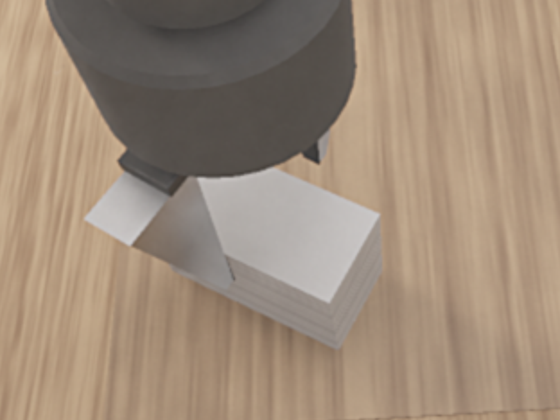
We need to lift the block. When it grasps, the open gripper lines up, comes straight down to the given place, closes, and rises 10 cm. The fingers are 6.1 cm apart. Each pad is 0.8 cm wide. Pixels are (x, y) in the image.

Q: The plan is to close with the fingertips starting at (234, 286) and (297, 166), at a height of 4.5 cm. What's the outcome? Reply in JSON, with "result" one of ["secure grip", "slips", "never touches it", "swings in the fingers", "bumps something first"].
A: {"result": "secure grip"}
